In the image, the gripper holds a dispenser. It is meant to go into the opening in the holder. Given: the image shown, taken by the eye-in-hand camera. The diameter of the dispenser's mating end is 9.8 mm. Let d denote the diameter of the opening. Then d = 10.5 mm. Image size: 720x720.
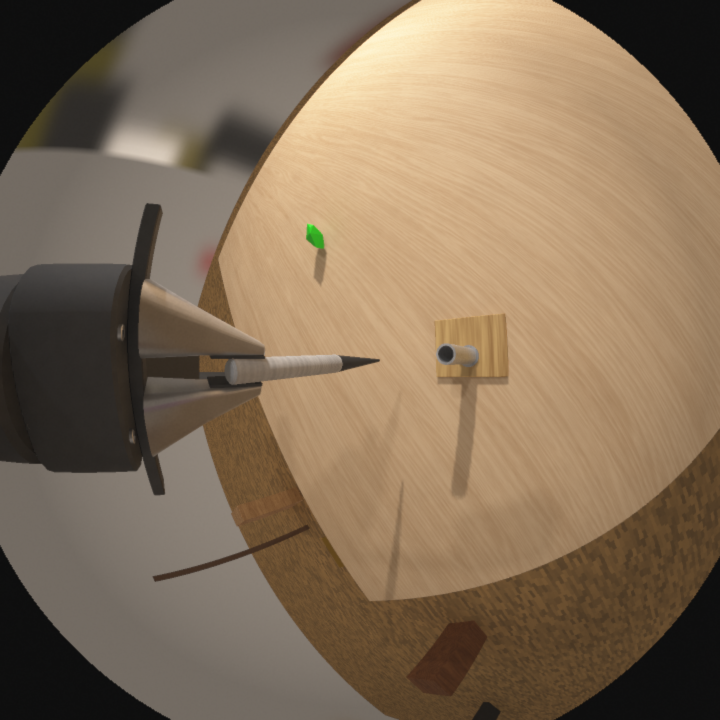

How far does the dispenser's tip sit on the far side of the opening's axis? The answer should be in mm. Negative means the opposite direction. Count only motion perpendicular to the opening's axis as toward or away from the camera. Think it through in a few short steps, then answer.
Tip at (378, 360), opening at (445, 354)
Gap along the axis ≈ 0.3 mm
Pushed straight in, it lands at (379, 360)
Its miss has a component of 66.4 px farther from the camera
Scale that way ≈ 1.3 px/mm
Offset = 66.4 / 1.3 = 51.1 mm
Answer: 51.1
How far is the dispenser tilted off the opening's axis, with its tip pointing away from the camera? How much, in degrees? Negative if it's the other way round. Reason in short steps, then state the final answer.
Tip at (378, 360)
50 mm back along its center line: (334, 363)
If it were straight, that would be at (326, 359)
The difference has a component of 7.5 px closer to the camera
At about 1.19 px/mm, that's 7.5 / 1.19 = 6.3 mm
Its tail end leans asin(6.3 / 50) = 7° that way, so its tip points farther from the camera
Answer: 7
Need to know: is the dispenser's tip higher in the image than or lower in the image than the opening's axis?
lower
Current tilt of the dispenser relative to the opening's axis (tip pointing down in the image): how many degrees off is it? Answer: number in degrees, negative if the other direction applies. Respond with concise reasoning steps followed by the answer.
Tip at (378, 360)
50 mm back along its center line: (334, 363)
If it were straight, that would be at (326, 359)
The difference has a component of 3.7 px down in the image
At about 1.76 px/mm, that's 3.7 / 1.76 = 2.1 mm
Its tail end leans asin(2.1 / 50) = 2° that way, so its tip points up in the image
Answer: -2
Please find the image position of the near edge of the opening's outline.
(453, 354)
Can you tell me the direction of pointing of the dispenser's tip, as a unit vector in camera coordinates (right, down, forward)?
[0.55, -0.04, 0.84]
